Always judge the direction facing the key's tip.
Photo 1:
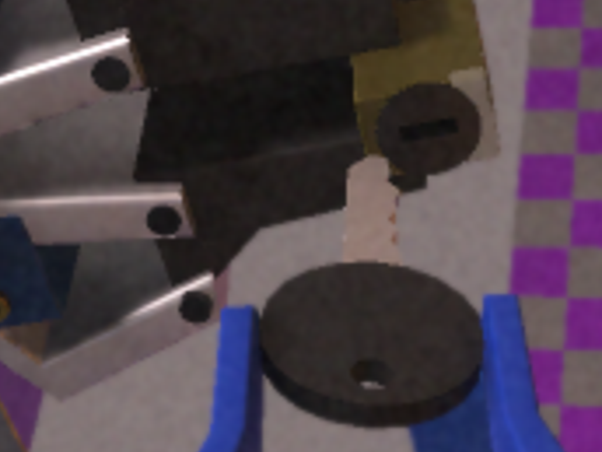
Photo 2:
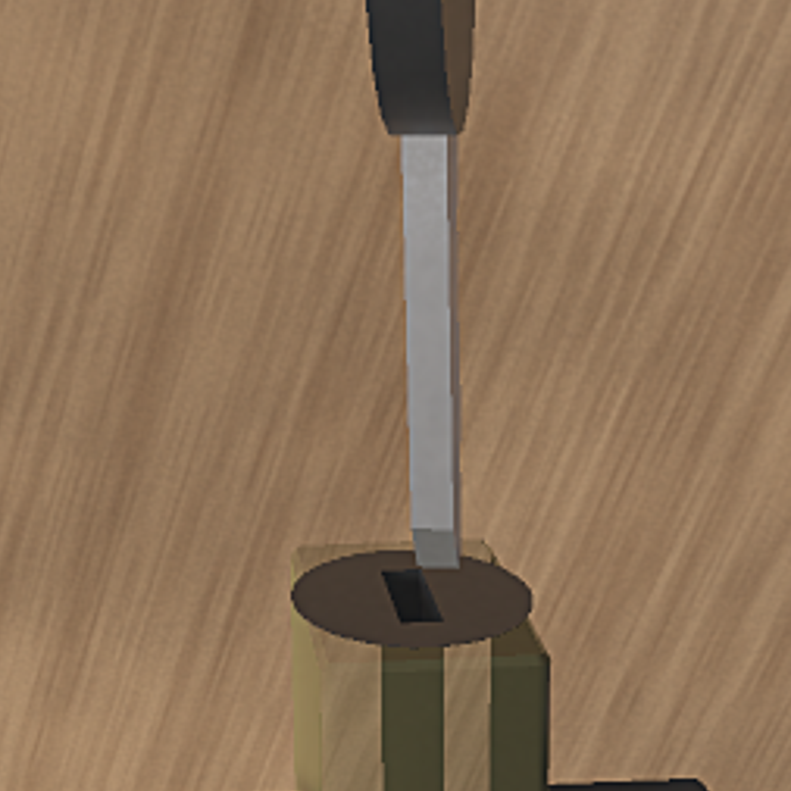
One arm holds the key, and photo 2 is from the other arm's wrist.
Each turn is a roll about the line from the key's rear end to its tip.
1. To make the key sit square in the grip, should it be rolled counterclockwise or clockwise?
Clockwise
